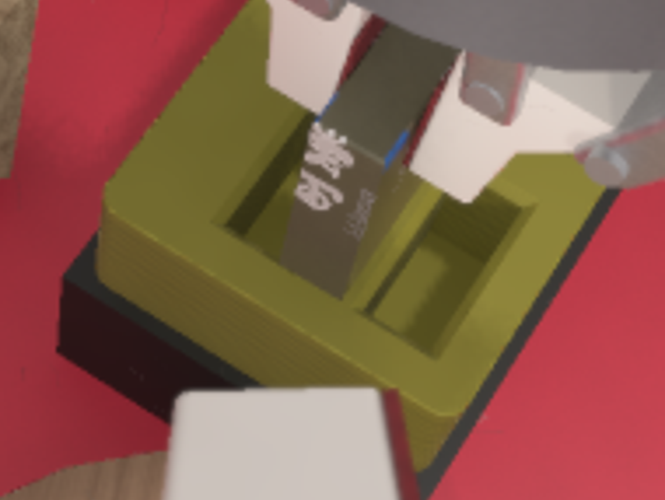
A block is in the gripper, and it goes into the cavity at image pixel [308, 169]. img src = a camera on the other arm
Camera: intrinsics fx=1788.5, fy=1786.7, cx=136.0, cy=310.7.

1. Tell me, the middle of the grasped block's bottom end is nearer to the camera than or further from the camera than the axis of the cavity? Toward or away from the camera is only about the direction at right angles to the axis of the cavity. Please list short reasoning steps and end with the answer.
Leading end at [358, 213], cavity at [308, 169]
Gap along the axis ≈ 2.3 mm
Pushed straight in, it lands at [355, 220]
Its miss has a component of 32.7 px nearer to the camera
Scale that way ≈ 6.2 px/mm
Offset = 32.7 / 6.2 = 5.3 mm
So: Nearer
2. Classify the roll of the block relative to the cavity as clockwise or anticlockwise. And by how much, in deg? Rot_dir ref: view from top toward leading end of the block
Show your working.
Across its leading end, its midline runs from [330, 196] to [386, 229]
Matched to the cavity, that would run from [330, 196] to [386, 229]
So it's rolled about 0°
So: 0 degrees
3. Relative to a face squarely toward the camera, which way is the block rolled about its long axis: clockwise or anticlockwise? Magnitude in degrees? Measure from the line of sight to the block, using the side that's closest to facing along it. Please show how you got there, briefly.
Across its leading end, its midline runs from [330, 196] to [386, 229]
Square to the camera, that would run from [327, 203] to [390, 222]
So it's rolled about 15° clockwise
So: 15 degrees clockwise
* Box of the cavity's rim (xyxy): [225, 84, 388, 259]
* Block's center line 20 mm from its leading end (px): [381, 140]
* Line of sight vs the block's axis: 29 degrees
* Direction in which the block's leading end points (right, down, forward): [-0.03, 0.42, 0.91]
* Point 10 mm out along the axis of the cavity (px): [319, 134]
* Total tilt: 2 degrees
